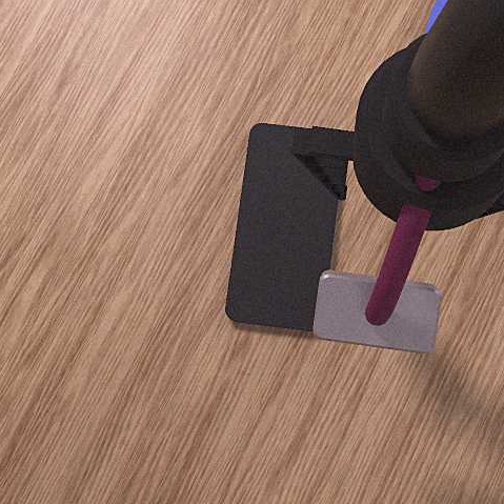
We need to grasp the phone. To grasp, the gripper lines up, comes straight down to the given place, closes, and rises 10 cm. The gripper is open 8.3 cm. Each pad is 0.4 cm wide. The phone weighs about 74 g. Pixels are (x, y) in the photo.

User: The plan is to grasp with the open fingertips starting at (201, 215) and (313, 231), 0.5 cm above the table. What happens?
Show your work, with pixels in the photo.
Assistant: Way in: a finger hits the phone at (313, 233).
Answer: A finger hits the phone on the way in.
